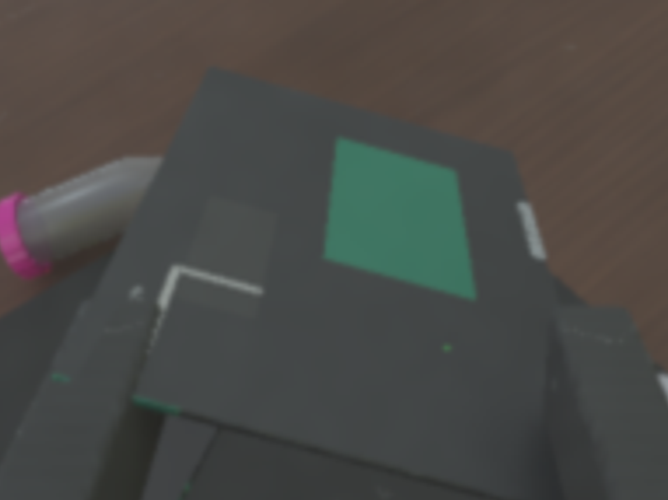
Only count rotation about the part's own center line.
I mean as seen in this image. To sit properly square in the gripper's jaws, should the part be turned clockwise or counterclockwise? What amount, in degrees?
16° counterclockwise
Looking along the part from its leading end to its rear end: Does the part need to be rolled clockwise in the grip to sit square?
Yes
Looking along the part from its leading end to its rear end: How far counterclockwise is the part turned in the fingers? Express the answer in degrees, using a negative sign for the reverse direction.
16
